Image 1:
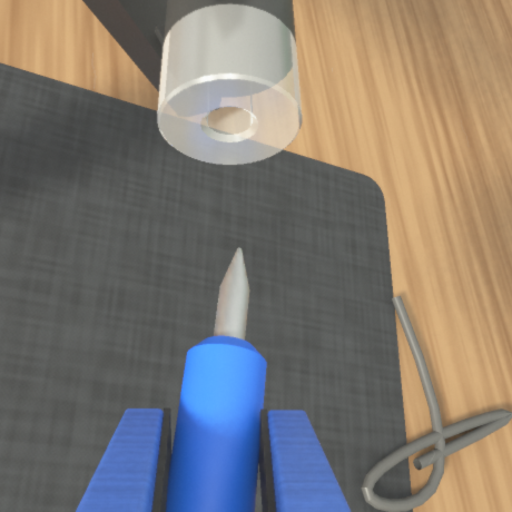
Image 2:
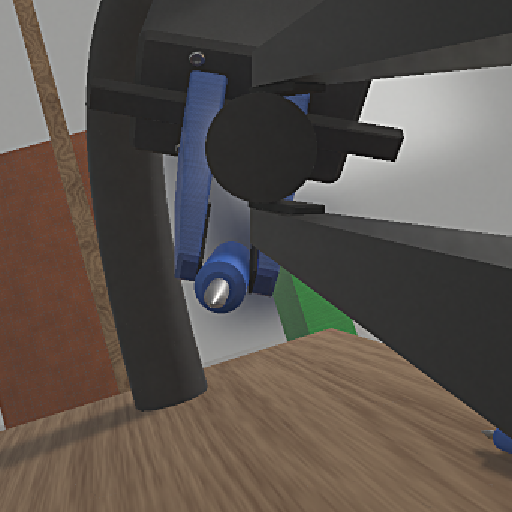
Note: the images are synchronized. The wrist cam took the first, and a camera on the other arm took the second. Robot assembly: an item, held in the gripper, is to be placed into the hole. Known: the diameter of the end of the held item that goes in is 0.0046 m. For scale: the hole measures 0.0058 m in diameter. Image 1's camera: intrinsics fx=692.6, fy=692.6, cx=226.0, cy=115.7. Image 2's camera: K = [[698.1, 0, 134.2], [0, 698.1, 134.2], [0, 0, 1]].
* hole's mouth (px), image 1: (229, 125)
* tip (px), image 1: (239, 248)
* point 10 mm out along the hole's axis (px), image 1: (229, 193)
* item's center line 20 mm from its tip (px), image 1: (224, 373)
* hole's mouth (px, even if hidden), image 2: (250, 147)
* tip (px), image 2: (211, 304)
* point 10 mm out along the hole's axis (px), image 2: (247, 147)
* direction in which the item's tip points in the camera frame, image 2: [-0.21, -0.03, -0.98]
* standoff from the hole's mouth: 0.2 mm
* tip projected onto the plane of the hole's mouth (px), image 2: (211, 304)
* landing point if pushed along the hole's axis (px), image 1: (239, 247)
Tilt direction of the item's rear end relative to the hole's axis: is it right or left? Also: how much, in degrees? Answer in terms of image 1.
6 degrees left
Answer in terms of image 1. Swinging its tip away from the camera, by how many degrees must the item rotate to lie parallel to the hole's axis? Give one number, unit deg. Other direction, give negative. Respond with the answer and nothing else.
-1
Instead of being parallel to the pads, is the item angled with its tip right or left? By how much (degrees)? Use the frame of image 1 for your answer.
6 degrees right
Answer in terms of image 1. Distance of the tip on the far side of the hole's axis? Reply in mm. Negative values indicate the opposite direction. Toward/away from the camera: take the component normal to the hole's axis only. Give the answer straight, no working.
31.9
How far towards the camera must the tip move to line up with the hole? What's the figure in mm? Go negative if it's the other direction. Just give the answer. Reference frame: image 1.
31.9
